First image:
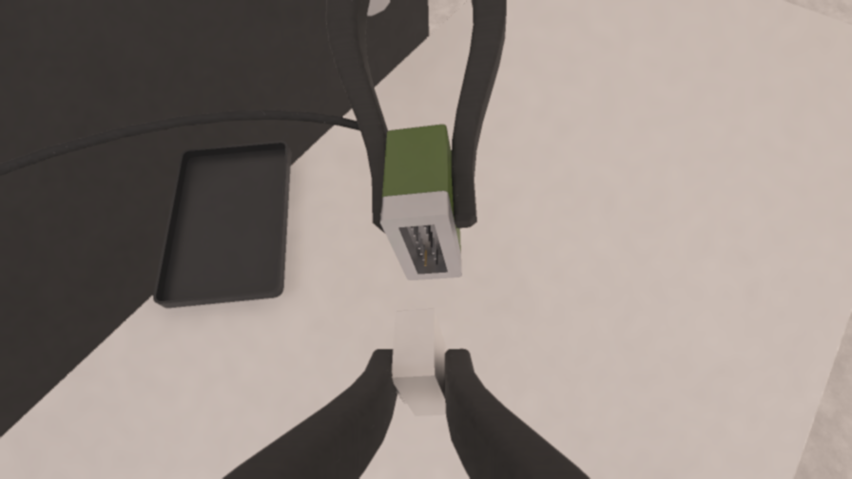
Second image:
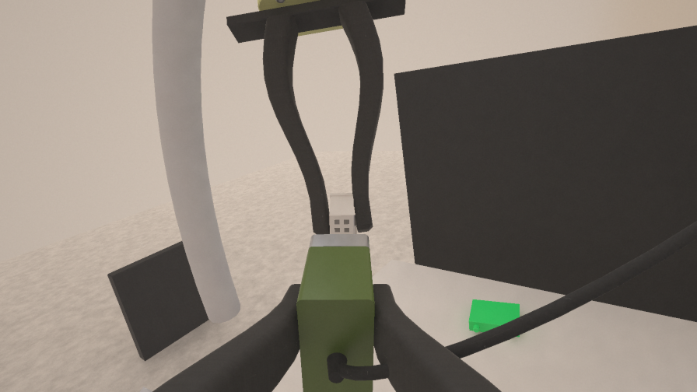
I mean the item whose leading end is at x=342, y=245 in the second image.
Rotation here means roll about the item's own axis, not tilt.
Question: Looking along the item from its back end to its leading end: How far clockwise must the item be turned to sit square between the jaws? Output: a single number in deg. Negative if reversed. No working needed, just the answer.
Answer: 8.3
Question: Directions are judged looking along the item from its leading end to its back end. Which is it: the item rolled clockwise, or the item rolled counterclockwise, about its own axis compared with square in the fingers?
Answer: clockwise
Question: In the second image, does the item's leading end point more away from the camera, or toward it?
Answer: toward
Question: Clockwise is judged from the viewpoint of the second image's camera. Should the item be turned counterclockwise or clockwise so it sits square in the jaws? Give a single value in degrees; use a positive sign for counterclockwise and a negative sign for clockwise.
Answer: 8.3
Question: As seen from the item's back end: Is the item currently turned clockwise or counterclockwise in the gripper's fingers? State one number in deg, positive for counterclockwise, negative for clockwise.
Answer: 8.3
